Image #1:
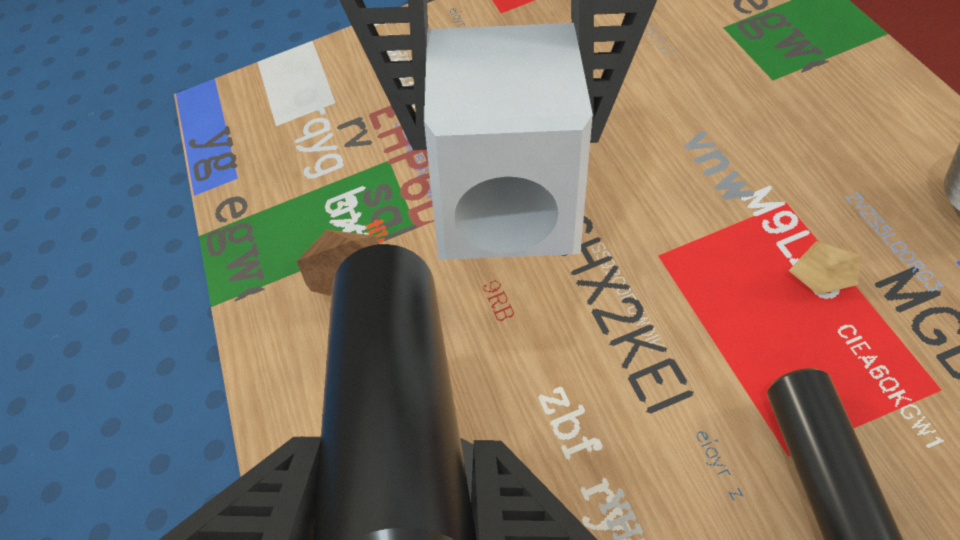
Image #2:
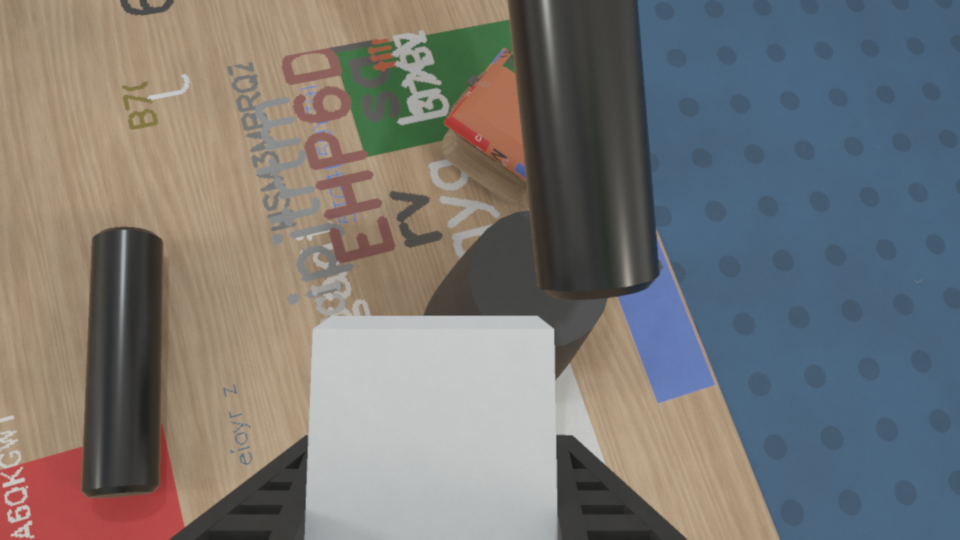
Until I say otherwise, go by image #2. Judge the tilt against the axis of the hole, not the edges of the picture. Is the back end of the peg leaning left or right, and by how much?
Left, 5°

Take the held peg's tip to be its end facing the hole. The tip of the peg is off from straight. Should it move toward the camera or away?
toward

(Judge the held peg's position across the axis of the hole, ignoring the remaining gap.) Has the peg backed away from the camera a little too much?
Yes

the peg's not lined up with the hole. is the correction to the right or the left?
to the left
